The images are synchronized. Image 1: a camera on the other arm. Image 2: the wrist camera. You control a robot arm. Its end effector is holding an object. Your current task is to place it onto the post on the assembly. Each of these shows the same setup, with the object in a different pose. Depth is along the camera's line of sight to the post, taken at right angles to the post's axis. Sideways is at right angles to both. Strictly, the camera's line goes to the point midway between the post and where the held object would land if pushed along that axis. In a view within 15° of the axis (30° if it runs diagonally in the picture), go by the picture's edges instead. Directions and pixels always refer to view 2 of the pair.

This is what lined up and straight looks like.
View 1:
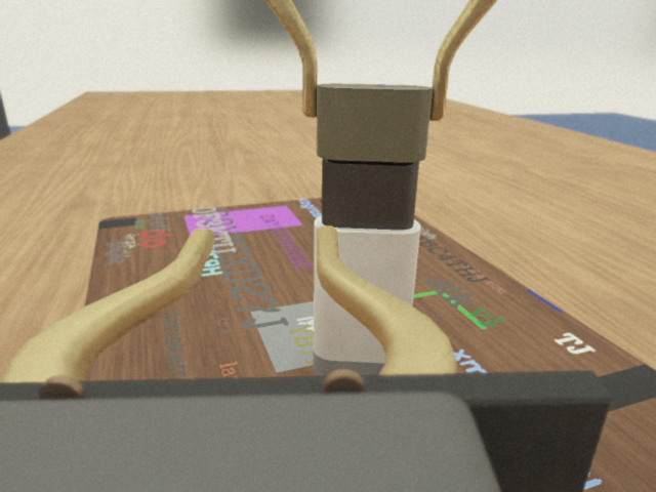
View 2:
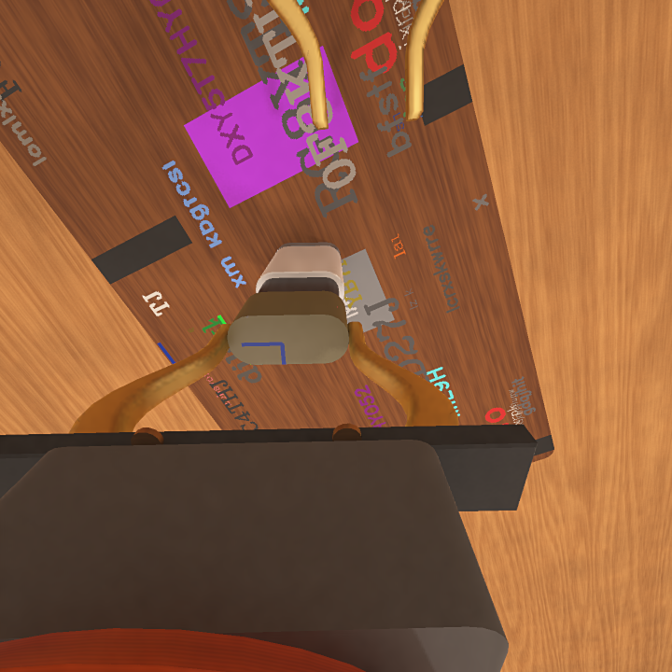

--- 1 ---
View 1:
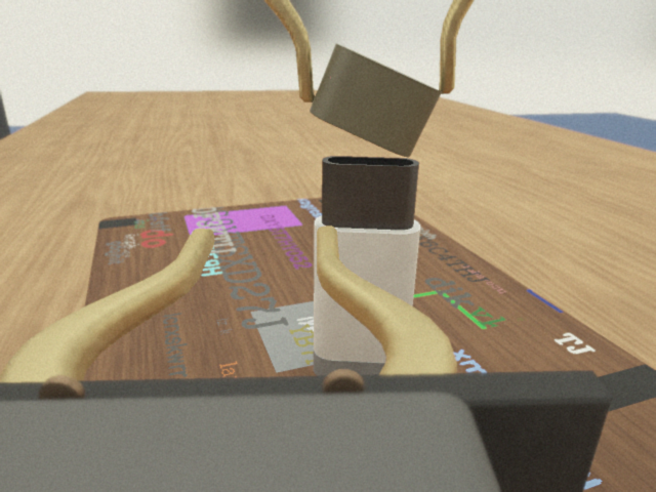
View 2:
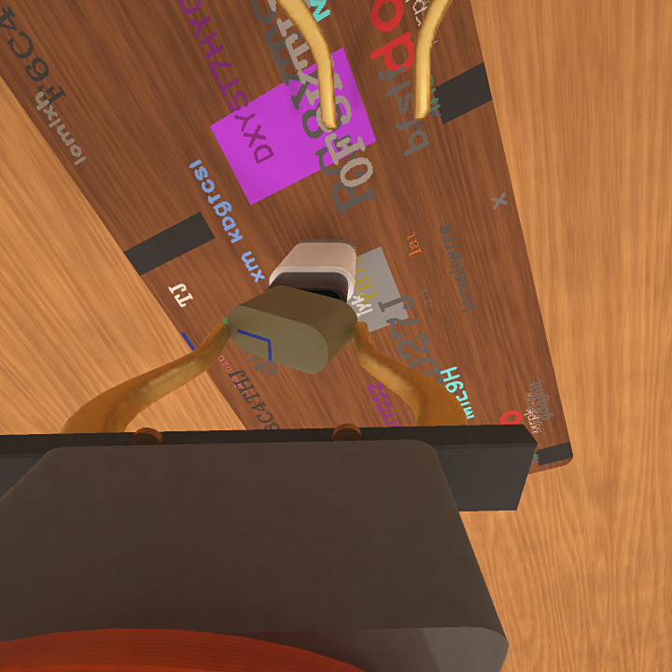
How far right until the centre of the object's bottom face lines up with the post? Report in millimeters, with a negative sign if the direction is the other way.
-4.2

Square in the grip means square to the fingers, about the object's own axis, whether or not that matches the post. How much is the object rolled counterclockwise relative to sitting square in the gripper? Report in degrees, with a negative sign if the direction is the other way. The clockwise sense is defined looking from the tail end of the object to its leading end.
-5

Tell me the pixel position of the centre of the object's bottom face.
[310, 313]

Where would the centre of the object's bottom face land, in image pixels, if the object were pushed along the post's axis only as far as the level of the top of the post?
[313, 305]

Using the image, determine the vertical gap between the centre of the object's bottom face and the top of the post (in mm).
10.0

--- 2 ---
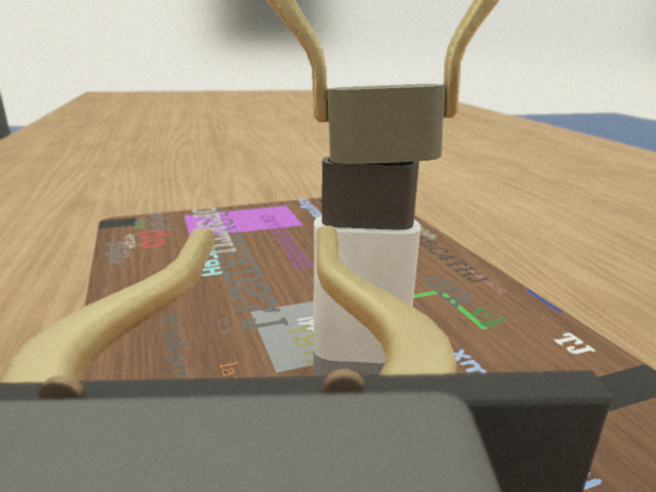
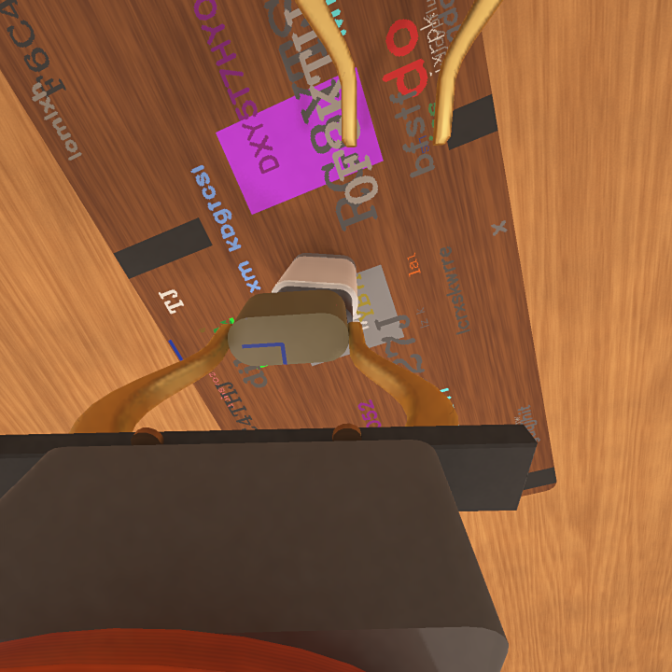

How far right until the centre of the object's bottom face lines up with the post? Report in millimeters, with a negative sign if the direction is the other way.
6.1

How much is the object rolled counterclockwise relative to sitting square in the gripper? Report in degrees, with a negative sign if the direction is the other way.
3

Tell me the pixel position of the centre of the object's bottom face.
[295, 313]

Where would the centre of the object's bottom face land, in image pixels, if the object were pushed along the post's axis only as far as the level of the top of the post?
[295, 311]

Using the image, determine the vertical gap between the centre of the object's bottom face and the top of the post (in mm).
2.2

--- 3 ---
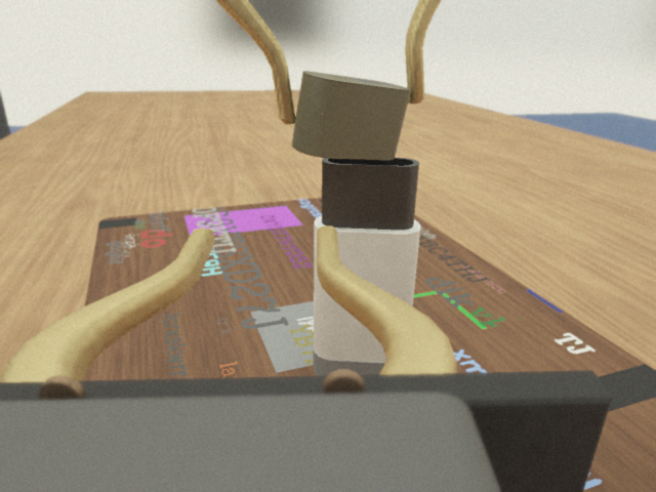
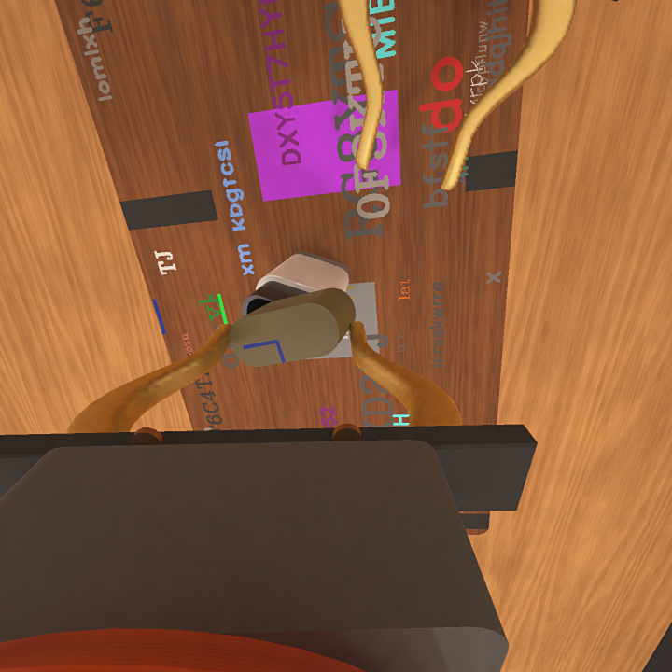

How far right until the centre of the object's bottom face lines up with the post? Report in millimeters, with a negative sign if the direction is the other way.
-11.2

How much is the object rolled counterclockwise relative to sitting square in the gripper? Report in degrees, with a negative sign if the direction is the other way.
15

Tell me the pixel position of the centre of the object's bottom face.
[307, 316]

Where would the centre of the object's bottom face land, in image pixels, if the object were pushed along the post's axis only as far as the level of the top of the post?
[309, 312]

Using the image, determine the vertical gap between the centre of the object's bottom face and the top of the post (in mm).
4.6
